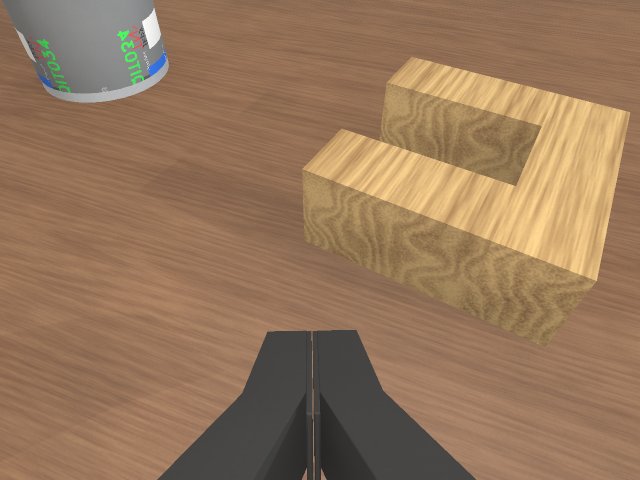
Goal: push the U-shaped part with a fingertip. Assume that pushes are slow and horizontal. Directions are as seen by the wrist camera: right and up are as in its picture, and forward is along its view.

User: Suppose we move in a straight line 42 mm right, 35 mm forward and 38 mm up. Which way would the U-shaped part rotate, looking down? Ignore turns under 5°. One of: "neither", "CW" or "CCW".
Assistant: neither

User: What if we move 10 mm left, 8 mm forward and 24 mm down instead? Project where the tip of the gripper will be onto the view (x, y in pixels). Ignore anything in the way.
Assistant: [272, 446]

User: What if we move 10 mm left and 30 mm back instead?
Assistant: [248, 411]
